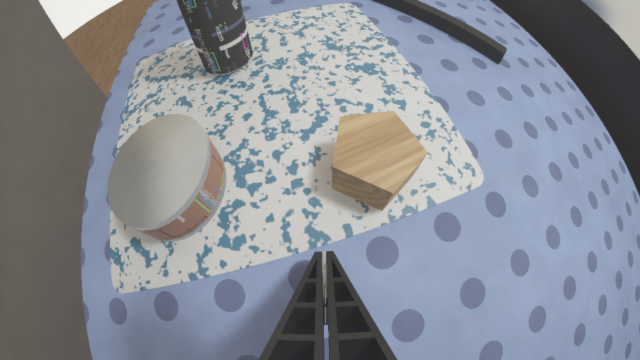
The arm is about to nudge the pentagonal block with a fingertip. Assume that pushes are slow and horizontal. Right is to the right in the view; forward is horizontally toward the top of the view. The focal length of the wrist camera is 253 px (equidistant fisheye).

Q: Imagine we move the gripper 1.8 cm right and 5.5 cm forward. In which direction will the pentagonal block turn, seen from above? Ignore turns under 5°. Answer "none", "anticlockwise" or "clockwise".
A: clockwise
